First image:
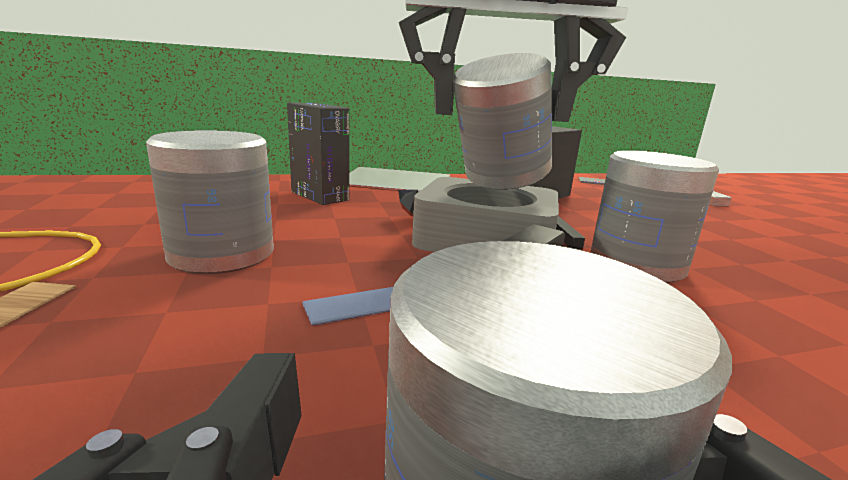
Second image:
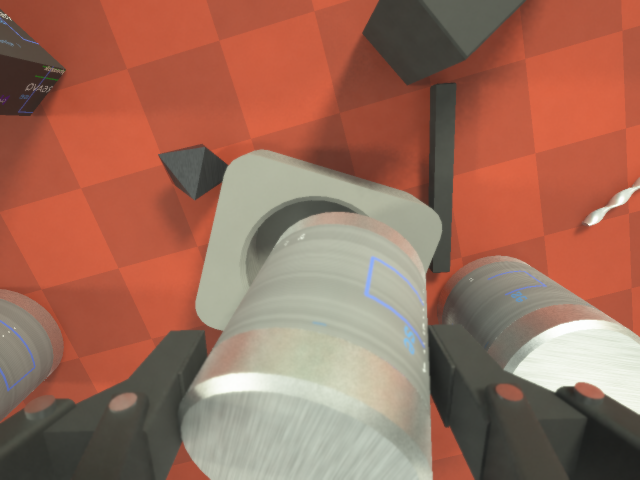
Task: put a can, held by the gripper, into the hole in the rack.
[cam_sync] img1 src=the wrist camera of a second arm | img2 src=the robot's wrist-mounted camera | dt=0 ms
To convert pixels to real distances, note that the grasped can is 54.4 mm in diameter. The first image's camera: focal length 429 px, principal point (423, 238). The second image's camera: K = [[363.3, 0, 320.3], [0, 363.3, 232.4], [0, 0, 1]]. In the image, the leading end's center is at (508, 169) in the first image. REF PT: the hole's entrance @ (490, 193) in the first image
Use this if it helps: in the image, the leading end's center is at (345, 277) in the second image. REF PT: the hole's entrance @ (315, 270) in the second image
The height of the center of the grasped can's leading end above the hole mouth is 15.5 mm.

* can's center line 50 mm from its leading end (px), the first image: (502, 92)
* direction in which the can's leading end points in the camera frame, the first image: [0.18, 0.80, 0.57]
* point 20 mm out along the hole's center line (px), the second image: (316, 292)
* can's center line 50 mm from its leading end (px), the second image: (311, 406)
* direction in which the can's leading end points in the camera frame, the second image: [0.22, -0.51, 0.83]
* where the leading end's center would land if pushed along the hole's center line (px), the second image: (342, 261)
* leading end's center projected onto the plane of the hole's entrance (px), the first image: (505, 193)
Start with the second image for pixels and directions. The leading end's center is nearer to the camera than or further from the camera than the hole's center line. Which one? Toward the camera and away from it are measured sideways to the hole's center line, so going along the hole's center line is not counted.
nearer
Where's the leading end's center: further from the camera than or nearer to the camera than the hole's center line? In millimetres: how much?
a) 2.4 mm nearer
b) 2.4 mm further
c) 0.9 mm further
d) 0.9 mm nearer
a
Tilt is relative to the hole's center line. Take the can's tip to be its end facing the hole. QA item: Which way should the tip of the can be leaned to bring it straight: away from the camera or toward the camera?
The tip should be leaned 14° away from the camera.
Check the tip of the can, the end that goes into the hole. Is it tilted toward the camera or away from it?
Toward the camera
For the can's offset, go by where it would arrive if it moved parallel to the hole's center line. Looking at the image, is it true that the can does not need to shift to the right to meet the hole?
Yes
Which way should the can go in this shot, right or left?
It should go left.
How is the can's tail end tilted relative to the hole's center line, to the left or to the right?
left
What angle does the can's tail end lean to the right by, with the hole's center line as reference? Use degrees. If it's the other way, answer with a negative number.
-15
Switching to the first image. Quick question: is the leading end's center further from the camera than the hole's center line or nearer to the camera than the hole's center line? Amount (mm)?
further, 5.6 mm
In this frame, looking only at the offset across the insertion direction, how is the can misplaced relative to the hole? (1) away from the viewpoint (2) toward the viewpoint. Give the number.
1
